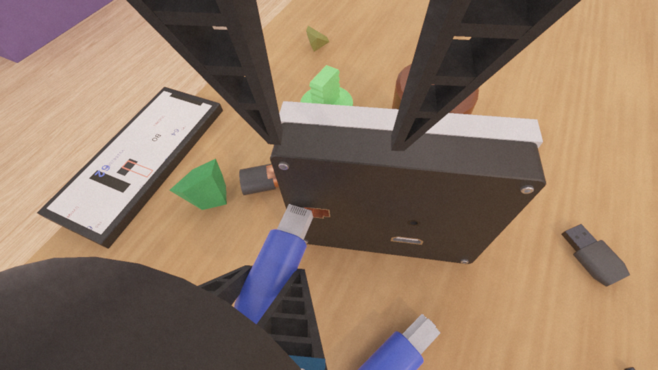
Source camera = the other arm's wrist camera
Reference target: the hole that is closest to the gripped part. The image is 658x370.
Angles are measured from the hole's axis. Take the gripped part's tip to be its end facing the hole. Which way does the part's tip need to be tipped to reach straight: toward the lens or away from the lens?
Away from the lens, by 2.7°.

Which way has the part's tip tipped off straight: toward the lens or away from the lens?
Toward the lens, by 2.7°.

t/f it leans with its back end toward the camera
false

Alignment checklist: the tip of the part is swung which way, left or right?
right

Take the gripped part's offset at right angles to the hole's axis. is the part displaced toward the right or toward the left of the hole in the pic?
toward the left
